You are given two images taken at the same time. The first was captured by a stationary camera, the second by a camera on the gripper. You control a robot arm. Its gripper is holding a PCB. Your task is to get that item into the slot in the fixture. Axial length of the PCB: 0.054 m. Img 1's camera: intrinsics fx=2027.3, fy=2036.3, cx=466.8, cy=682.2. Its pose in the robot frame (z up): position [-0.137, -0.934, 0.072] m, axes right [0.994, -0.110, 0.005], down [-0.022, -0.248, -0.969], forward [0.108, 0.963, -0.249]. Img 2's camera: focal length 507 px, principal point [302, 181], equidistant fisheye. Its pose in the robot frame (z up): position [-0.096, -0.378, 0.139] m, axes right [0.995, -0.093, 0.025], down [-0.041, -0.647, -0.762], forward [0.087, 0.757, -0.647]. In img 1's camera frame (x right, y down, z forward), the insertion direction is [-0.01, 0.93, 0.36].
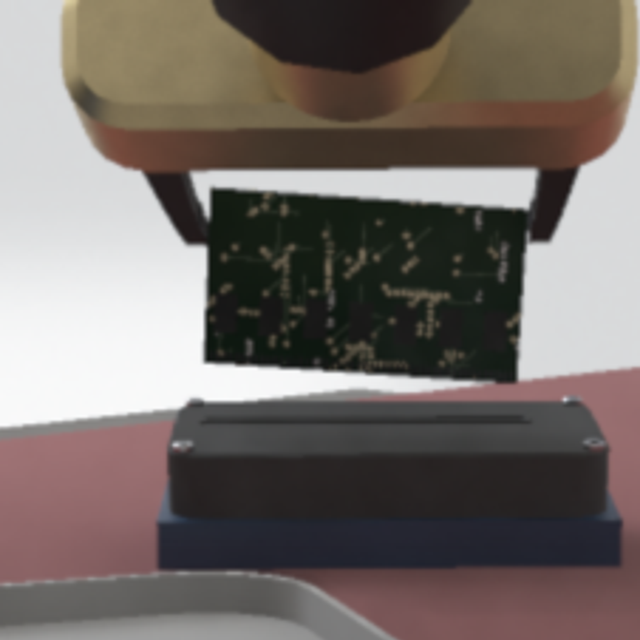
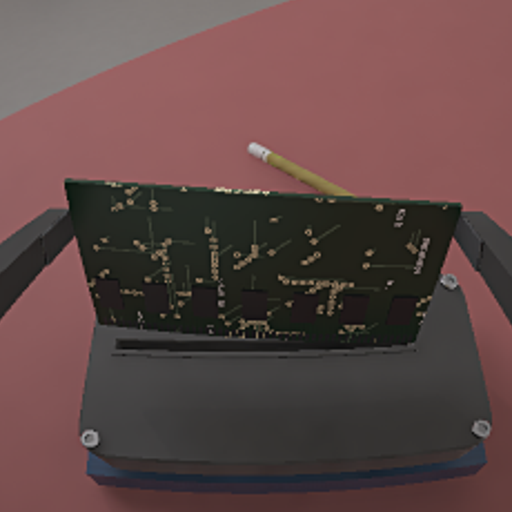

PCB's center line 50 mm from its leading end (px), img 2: [261, 205]
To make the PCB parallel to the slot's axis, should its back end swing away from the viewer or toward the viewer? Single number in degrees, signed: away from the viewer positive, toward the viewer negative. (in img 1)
-13
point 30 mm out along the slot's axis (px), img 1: [364, 323]
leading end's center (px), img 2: [256, 337]
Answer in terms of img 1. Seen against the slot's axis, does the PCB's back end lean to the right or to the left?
right
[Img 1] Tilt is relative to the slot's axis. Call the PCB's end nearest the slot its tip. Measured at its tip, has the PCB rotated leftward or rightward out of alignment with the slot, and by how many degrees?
Leftward, 4°
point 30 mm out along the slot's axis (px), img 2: [259, 303]
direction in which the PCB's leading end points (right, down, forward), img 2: [-0.09, 0.83, 0.56]
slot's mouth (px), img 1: [365, 417]
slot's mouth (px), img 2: [262, 346]
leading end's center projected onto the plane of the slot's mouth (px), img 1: [360, 420]
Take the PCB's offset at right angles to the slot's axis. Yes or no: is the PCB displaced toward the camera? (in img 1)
Yes
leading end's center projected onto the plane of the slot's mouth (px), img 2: [258, 355]
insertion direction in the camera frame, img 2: [-0.03, 0.68, 0.73]
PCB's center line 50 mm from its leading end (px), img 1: [369, 210]
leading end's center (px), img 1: [360, 374]
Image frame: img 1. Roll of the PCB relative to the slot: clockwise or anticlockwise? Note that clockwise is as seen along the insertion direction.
clockwise
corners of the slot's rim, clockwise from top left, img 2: [120, 339], [408, 335], [409, 344], [118, 348]
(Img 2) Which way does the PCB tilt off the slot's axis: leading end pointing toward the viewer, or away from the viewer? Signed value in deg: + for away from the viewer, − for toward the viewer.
-13
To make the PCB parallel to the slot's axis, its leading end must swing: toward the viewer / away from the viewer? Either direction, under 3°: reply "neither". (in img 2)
away
